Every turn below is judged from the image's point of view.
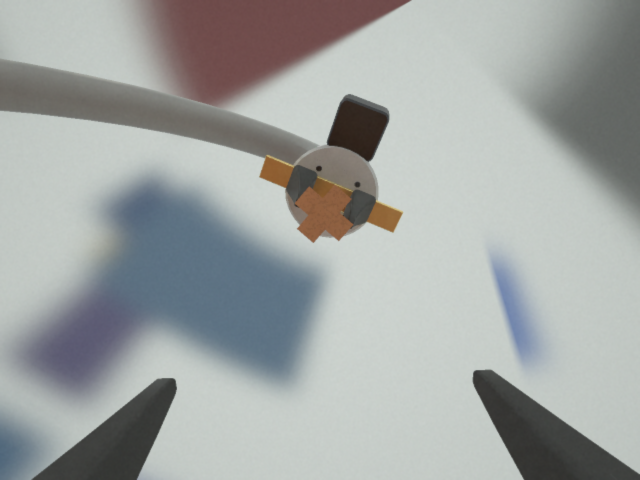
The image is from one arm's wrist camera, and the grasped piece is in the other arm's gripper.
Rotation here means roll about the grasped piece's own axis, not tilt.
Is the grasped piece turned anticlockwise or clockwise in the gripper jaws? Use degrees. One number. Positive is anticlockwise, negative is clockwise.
-18.3
